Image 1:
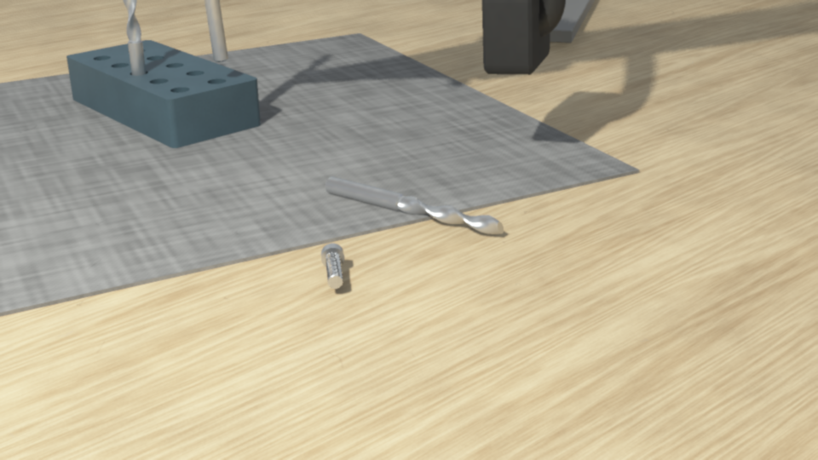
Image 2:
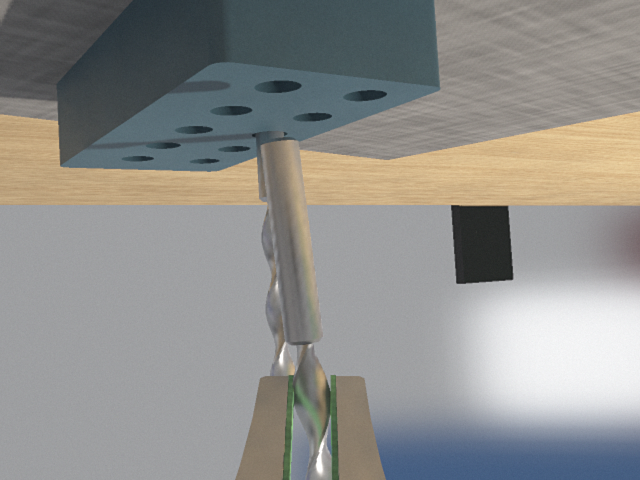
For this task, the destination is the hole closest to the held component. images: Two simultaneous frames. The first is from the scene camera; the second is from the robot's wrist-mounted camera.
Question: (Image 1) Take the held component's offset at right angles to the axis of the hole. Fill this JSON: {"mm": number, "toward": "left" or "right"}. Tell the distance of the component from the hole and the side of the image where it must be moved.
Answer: {"mm": 3.3, "toward": "left"}
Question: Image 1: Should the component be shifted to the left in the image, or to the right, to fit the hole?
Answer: It should be shifted to the left.
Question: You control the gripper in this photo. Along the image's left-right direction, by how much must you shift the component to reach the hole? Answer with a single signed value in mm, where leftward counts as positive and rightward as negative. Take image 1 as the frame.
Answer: +3.3 mm
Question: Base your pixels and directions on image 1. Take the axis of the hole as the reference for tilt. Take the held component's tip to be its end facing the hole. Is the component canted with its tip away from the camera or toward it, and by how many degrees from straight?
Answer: Tip away from the camera, 3°
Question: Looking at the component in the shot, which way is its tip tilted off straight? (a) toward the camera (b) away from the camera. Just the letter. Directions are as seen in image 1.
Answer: b
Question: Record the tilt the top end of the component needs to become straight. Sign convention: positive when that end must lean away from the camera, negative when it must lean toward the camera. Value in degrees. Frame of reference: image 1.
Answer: 3°
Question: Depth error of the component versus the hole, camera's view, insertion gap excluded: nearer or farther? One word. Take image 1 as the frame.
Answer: nearer
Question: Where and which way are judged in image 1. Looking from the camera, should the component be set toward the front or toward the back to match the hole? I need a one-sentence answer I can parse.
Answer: It should be set toward the back.
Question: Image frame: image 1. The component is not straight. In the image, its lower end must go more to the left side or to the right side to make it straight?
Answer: left
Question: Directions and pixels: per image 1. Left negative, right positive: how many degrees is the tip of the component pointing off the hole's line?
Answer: 3°
